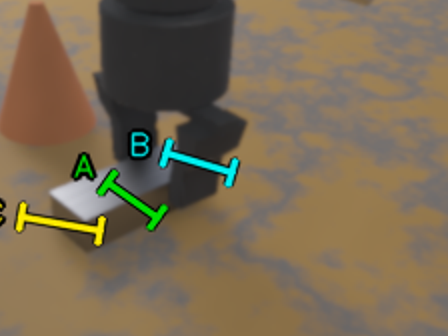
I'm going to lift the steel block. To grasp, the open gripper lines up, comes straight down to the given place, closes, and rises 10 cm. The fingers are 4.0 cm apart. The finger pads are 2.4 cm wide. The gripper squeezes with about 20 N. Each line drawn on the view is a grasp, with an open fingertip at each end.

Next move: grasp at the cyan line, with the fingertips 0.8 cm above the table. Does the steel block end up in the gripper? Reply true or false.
false
